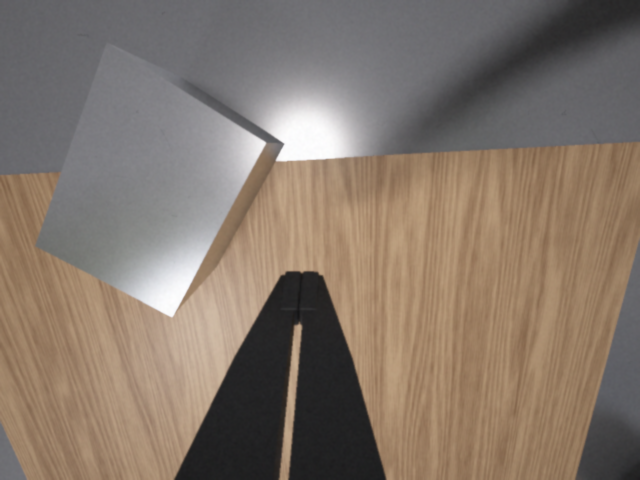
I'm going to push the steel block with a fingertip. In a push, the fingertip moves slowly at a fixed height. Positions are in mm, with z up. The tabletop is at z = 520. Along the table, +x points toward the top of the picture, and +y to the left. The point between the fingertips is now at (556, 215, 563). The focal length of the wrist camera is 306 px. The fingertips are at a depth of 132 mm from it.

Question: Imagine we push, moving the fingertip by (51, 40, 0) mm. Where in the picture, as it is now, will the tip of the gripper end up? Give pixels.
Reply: (196, 156)

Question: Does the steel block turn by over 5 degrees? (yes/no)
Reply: yes
